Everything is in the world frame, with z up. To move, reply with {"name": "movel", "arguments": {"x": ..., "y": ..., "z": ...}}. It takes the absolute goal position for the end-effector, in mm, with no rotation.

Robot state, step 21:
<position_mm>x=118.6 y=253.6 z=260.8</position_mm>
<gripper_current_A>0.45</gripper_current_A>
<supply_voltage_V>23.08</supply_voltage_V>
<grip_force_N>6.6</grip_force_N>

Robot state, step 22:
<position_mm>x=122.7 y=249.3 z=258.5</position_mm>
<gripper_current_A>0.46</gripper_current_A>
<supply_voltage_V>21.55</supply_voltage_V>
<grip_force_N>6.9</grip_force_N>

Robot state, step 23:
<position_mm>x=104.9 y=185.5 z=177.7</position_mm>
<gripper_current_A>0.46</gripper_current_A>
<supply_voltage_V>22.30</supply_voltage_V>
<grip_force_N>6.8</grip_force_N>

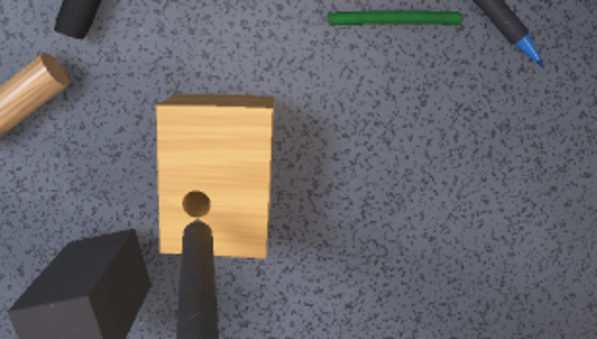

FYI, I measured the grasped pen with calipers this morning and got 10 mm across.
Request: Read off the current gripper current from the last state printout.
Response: 0.46 A
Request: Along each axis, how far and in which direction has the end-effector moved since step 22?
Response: x=-17.8 y=-63.8 z=-80.8
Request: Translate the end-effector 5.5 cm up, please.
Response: {"name": "movel", "arguments": {"x": 104.9, "y": 185.5, "z": 232.7}}
